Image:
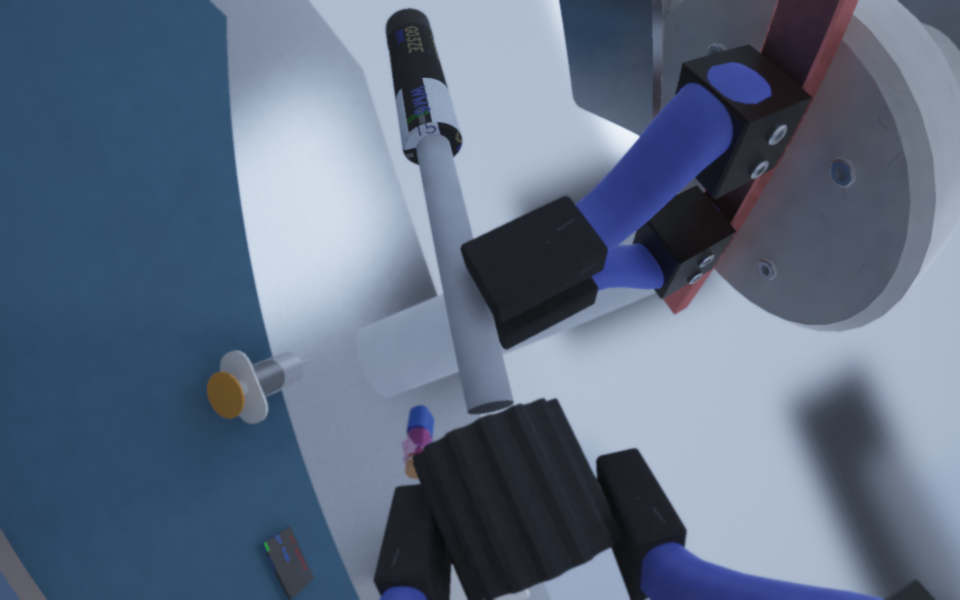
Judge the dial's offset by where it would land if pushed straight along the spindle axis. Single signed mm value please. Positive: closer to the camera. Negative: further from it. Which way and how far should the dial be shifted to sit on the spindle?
-2.8
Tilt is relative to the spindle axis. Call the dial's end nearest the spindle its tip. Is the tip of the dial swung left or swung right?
It's swung left.
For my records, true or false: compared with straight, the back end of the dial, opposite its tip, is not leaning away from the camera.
True
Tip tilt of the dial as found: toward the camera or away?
As found, the tip is tilted 2° away from the camera.
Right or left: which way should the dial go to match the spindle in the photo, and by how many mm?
Right, 1.4 mm
